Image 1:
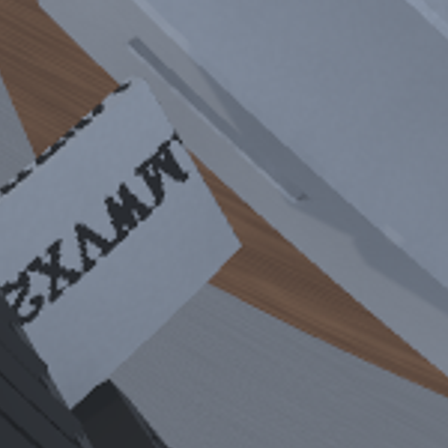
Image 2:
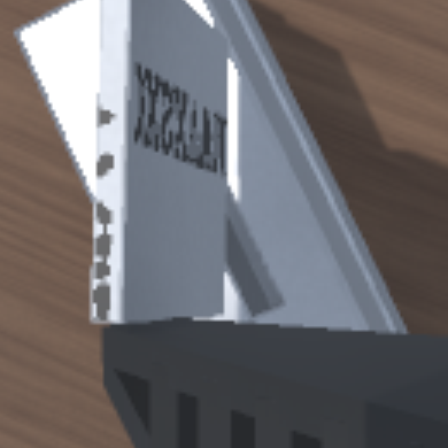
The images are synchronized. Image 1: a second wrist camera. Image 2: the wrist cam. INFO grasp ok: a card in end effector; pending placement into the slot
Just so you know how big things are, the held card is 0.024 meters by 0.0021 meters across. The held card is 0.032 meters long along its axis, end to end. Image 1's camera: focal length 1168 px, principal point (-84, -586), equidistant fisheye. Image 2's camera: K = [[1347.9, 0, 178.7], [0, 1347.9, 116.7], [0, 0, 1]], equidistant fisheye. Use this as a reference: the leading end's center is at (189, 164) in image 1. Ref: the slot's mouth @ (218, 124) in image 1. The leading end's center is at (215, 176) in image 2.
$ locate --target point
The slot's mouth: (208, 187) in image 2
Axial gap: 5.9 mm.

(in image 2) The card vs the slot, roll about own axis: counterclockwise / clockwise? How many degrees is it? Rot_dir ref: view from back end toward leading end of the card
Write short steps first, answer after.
Across its leading end, its midline runs from (212, 315) to (218, 41)
Matched to the slot, that would run from (273, 302) to (159, 55)
So it's rolled about 26° clockwise
Final answer: clockwise, 26 degrees

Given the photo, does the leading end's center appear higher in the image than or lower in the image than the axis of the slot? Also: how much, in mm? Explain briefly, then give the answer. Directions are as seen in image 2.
Leading end at (215, 176), slot at (208, 187)
Gap along the axis ≈ 5.9 mm
Pushed straight in, it lands at (227, 178)
Its miss has a component of 9.2 px up in the image
Scale that way ≈ 10.94 px/mm
Offset = 9.2 / 10.94 = 0.8 mm
Final answer: higher, 0.8 mm

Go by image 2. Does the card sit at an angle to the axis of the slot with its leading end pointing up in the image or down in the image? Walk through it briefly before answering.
Leading end at (215, 176)
30 mm back along its center line: (119, 138)
If it were straight, that would be at (134, 167)
The difference has a component of 29.1 px up in the image
At about 15.29 px/mm, that's 29.1 / 15.29 = 1.9 mm
Its back end leans asin(1.9 / 30) = 4° that way, so its leading end points down in the image
Final answer: down

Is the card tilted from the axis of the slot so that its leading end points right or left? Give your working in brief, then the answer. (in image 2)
Leading end at (215, 176)
30 mm back along its center line: (119, 138)
If it were straight, that would be at (134, 167)
The difference has a component of 15.4 px left
At about 14.85 px/mm, that's 15.4 / 14.85 = 1.0 mm
Its back end leans asin(1.0 / 30) = 2° that way, so its leading end points right
Final answer: right
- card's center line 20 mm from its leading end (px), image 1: (38, 303)
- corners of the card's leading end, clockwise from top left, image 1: (132, 74), (146, 77), (242, 244), (228, 239)
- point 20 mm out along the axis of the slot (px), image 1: (86, 269)
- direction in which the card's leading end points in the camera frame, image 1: [0.75, -0.36, 0.55]
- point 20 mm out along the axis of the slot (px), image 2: (161, 184)
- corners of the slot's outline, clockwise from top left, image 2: (136, 73), (165, 59), (281, 303), (251, 317)
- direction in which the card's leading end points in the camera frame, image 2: [0.24, 0.13, 0.96]
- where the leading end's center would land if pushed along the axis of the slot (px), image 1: (226, 121)
